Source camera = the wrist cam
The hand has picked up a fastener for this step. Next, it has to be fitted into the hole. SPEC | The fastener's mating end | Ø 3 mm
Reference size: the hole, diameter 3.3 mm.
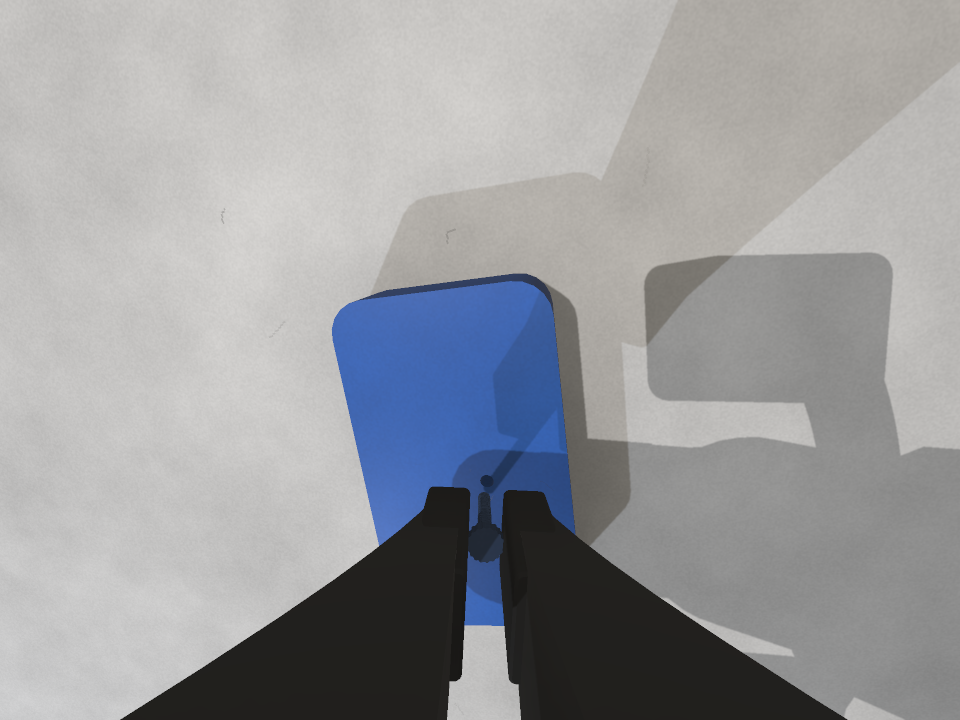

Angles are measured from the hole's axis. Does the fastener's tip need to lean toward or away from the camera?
It needs to lean toward the camera.

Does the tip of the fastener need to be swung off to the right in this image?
Yes.

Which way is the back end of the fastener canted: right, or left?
It's canted right.

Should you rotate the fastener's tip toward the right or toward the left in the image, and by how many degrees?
Toward the right, 6°

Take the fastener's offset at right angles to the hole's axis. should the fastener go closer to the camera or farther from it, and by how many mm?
closer to the camera, 3.7 mm
